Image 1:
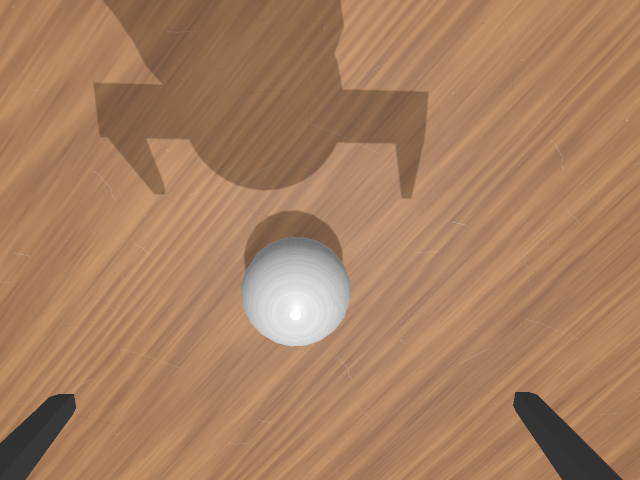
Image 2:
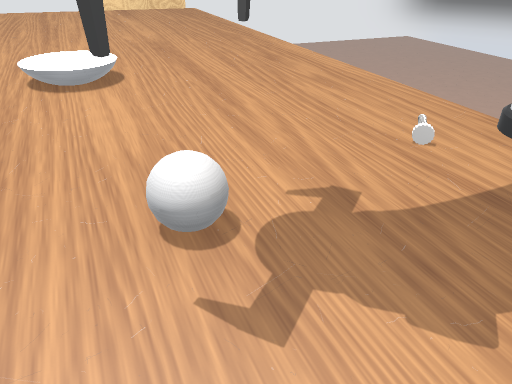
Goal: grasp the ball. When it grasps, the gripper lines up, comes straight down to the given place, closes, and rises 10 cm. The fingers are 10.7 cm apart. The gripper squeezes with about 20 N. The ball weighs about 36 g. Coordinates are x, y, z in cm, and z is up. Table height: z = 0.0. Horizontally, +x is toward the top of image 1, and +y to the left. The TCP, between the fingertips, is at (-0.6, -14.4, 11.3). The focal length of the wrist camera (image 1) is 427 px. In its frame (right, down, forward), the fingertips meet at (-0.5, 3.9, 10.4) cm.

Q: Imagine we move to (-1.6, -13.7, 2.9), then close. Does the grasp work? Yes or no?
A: Yes
